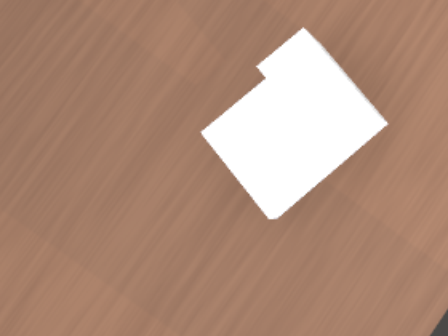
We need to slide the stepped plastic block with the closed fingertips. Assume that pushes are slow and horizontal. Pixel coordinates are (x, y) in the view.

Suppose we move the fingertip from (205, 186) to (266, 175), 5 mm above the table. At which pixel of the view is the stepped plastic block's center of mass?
(305, 115)

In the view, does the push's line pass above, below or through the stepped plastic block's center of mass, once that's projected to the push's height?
Below it

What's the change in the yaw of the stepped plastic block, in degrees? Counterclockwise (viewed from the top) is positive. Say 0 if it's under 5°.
13
